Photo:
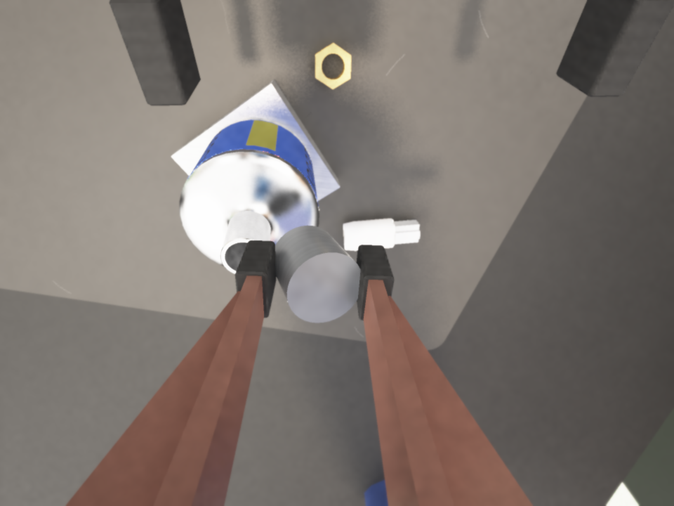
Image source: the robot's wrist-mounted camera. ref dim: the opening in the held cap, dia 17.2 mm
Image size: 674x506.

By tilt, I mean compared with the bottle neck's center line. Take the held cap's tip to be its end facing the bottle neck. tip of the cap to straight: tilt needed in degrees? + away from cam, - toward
-12°
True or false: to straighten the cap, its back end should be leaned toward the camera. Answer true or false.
false
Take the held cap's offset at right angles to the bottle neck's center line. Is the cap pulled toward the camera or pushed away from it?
pulled
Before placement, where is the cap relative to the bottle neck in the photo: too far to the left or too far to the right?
It's too far to the right.
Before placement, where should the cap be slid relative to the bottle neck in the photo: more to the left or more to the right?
It should be slid more to the left.
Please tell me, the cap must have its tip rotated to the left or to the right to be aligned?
To the right.
